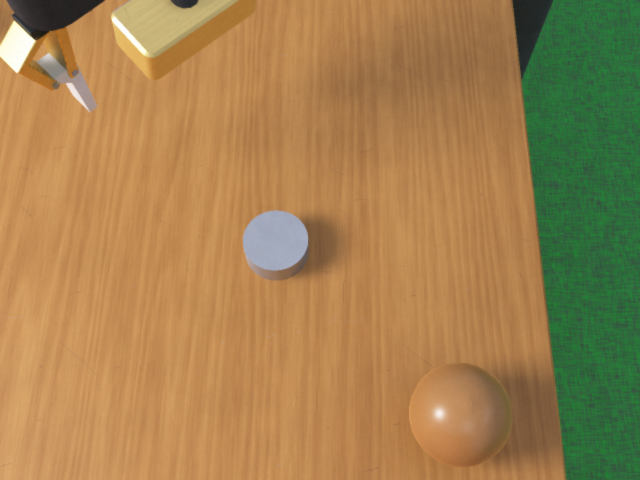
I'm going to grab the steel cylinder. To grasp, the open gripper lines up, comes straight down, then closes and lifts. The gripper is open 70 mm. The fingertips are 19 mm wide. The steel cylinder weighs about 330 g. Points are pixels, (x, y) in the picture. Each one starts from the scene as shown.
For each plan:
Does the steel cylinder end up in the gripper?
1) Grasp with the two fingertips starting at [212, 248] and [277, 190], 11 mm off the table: No.
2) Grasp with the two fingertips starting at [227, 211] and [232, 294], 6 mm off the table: No.
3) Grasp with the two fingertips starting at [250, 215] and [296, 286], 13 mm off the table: Yes.
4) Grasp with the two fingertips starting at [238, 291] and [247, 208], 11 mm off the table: No.
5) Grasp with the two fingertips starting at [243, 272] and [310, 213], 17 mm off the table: Yes.
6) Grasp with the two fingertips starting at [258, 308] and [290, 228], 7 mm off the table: No.
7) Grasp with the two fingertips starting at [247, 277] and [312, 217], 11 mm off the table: Yes.
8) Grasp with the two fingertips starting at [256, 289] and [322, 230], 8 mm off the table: Yes.
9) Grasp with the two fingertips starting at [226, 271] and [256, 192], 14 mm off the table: No.
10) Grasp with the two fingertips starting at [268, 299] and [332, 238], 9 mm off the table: No.
